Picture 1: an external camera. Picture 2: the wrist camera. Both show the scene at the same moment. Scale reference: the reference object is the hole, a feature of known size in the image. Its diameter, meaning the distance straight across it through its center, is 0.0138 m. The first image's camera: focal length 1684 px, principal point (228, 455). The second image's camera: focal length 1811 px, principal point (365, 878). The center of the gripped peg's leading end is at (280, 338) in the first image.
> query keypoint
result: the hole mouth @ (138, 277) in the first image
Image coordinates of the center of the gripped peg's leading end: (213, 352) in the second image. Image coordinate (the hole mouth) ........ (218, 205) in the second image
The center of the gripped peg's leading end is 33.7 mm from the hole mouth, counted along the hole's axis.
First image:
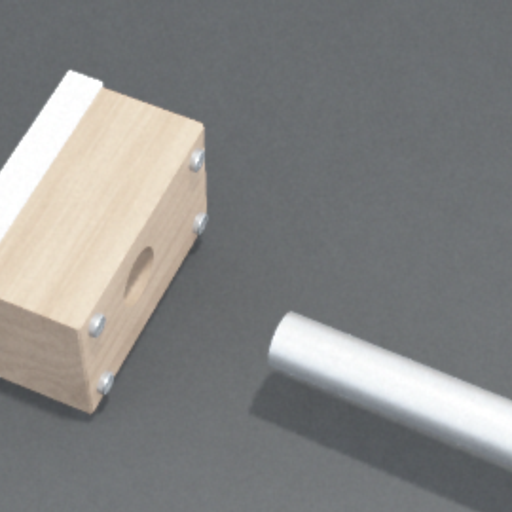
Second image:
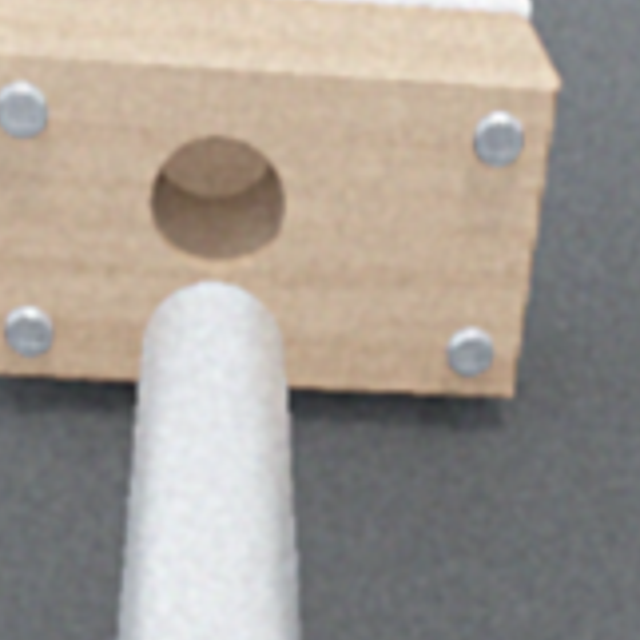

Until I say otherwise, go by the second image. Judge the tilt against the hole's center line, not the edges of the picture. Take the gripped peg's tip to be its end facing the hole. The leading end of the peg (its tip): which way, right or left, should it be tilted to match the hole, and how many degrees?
Left, 2°

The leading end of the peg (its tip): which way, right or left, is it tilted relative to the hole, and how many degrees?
Right, 2°

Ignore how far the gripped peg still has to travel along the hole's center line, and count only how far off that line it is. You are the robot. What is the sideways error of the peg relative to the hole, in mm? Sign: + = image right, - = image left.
-1.3 mm
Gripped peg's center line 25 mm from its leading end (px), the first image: (390, 383)
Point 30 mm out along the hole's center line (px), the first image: (267, 326)
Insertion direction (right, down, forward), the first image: [-0.90, -0.37, 0.22]
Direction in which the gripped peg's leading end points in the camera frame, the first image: [-0.89, -0.38, 0.24]
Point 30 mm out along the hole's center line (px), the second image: (226, 330)
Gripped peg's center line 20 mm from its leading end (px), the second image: (212, 458)
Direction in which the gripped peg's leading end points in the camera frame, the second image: [-0.06, -0.64, 0.77]
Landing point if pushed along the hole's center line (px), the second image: (205, 209)
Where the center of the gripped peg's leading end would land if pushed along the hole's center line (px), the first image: (136, 282)
